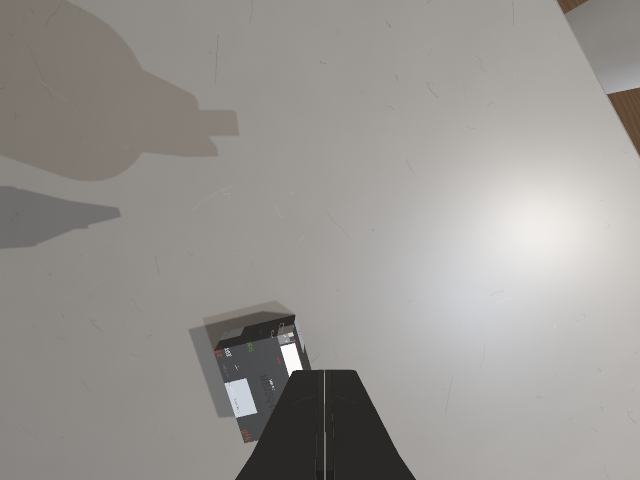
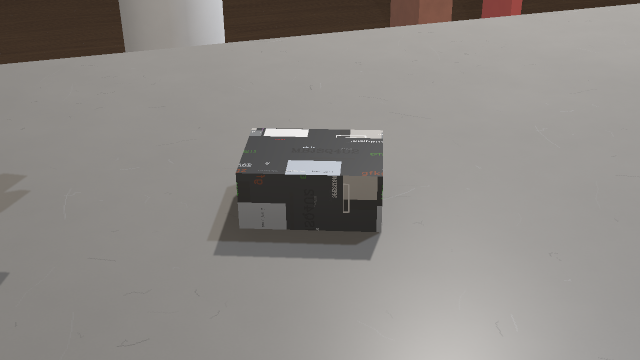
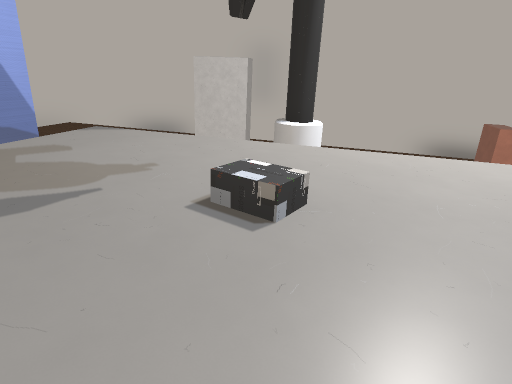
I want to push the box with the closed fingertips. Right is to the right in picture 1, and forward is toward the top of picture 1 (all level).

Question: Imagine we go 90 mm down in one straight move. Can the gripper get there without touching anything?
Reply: Yes.
